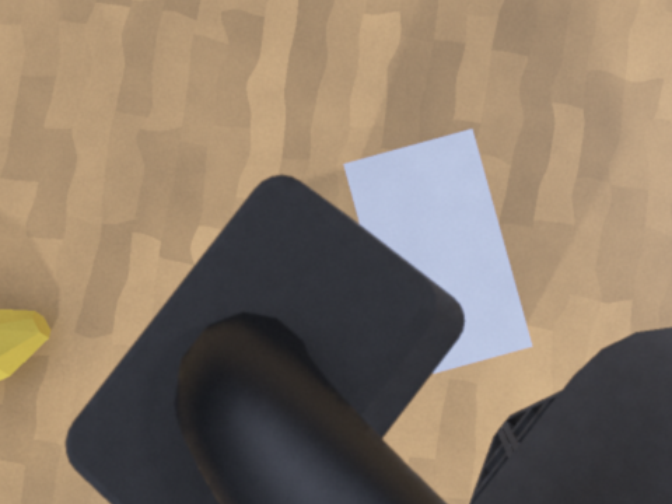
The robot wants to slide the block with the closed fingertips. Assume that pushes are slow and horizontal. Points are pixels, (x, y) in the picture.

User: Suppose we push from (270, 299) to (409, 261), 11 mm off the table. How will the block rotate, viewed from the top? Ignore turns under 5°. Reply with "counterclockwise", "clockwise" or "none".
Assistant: none
